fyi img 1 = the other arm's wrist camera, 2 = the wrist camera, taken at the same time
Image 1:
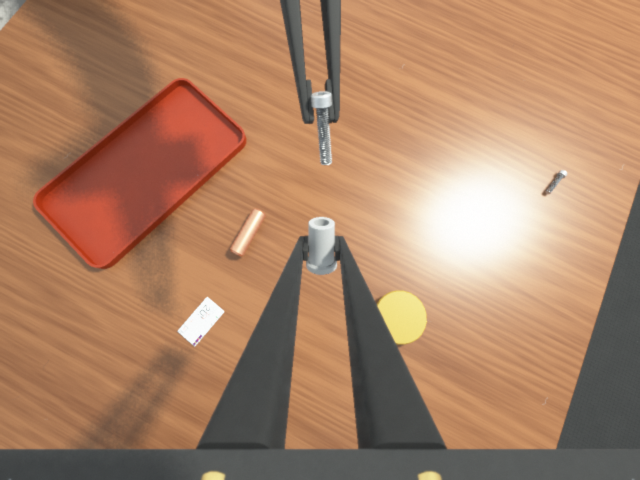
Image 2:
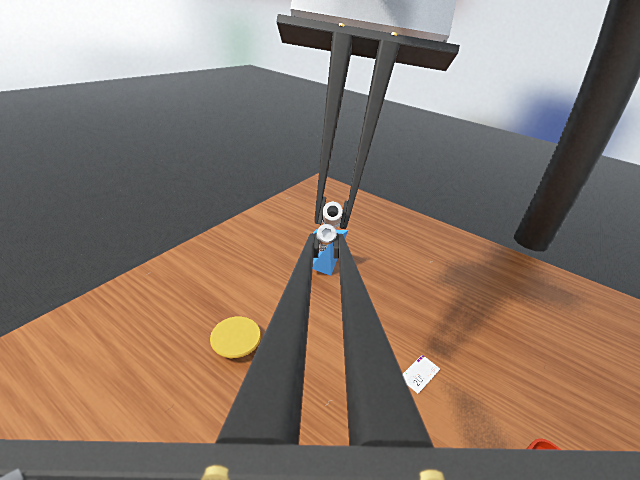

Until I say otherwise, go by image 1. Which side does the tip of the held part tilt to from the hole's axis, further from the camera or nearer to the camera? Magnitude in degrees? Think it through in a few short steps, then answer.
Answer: If it were straight, the held part would be seen about 73° from end-on
It's seen about 66° from end-on
Its tail end leans 73 - 66 = 7° nearer to the camera, so its tip points further from the camera
Final answer: Further, 7°

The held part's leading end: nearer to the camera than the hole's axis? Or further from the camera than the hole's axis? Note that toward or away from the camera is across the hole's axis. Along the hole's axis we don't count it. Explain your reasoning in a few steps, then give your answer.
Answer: Tip at (326, 163), hole at (321, 222)
Gap along the axis ≈ 20.7 mm
Pushed straight in, it lands at (325, 200)
Its miss has a component of 21.5 px further from the camera
Scale that way ≈ 0.84 px/mm
Offset = 21.5 / 0.84 = 25.6 mm
Final answer: Further

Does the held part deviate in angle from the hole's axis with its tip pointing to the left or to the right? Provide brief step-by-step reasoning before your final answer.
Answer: Tip at (326, 163)
30 mm back along its center line: (321, 101)
If it were straight, that would be at (326, 99)
The difference has a component of 5.1 px to the left
At about 2.18 px/mm, that's 5.1 / 2.18 = 2.3 mm
Its tail end leans asin(2.3 / 30) = 4° that way, so its tip points to the right
Final answer: Right
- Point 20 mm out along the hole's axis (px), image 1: (321, 182)
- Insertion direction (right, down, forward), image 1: [0.00, 0.87, 0.49]
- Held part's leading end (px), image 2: (320, 246)
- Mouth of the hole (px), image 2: (332, 211)
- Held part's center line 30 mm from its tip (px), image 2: (326, 234)
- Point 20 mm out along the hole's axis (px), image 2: (333, 204)
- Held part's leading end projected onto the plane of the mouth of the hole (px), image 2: (321, 249)
